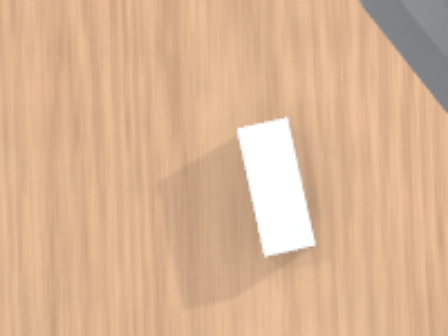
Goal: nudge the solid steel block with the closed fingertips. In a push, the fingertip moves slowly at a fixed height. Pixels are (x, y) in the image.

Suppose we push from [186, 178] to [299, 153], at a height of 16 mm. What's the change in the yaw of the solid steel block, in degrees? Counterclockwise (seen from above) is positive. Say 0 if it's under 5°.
-50
